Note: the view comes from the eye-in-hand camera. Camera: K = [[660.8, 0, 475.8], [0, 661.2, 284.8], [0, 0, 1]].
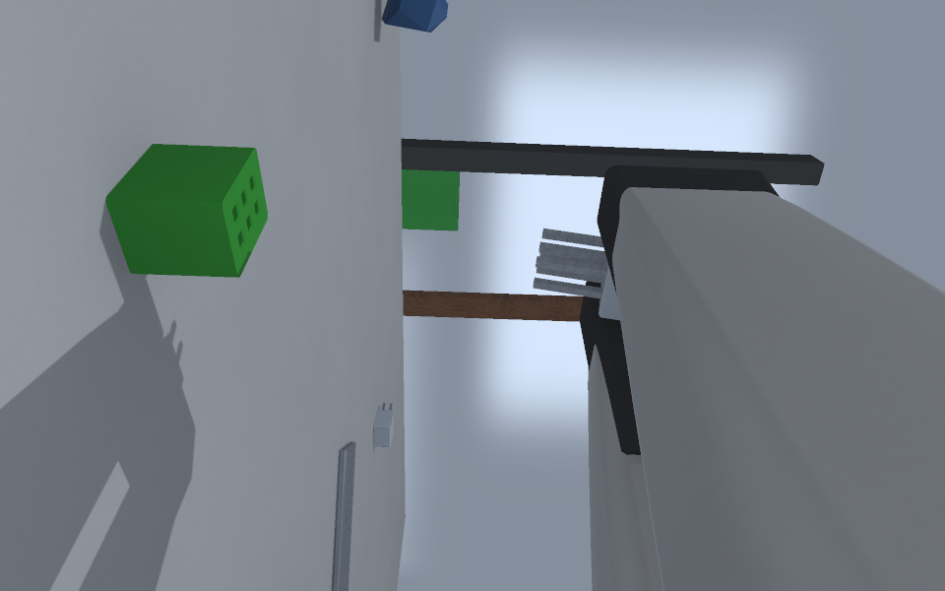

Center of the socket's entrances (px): (247, 210)
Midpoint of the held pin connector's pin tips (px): (538, 257)
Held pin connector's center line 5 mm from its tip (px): (574, 263)
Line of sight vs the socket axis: 72.1 degrees
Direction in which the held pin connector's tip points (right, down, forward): [-0.98, -0.16, 0.13]
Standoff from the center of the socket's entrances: 36.4 mm
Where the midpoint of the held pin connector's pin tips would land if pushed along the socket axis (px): (271, 247)
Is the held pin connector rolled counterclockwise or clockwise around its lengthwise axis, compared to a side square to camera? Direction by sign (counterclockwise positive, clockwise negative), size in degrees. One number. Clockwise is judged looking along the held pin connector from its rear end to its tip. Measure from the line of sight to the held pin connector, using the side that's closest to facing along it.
34.9
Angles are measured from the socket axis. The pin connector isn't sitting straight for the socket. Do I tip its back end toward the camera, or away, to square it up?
Away
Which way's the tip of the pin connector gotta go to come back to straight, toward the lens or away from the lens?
Toward
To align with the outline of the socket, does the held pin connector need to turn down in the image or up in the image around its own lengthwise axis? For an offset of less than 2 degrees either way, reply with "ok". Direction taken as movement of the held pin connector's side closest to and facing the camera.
ok
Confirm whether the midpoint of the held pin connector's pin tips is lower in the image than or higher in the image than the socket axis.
Lower
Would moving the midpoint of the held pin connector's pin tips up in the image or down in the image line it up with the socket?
Up
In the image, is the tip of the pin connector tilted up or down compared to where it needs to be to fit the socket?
up
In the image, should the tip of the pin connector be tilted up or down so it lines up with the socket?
down
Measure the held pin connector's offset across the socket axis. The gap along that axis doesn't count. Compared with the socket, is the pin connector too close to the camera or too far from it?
Too far
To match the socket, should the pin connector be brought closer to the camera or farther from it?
Closer
